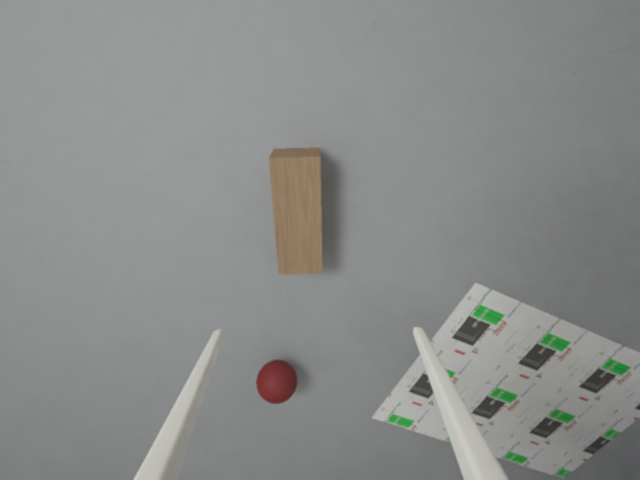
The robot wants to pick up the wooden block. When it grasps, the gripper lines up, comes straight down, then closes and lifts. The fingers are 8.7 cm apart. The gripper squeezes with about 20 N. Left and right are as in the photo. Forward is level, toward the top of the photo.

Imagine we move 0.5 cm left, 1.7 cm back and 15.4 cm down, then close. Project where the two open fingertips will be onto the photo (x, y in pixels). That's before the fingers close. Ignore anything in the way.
(261, 229) and (361, 228)

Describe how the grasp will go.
It's held firmly, and lifts cleanly.

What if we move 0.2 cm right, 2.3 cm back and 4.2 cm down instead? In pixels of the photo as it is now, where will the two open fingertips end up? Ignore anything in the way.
(248, 315) and (395, 313)

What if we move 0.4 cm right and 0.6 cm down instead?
(234, 323) and (417, 321)

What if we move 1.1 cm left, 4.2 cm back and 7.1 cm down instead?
(239, 310) and (365, 309)

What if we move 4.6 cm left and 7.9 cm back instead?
(157, 446) and (314, 443)

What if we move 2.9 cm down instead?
(235, 296) and (399, 293)

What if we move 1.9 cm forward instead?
(218, 298) and (418, 296)

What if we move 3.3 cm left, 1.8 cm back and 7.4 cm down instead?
(202, 280) and (332, 278)

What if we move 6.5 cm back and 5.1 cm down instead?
(252, 357) and (383, 356)
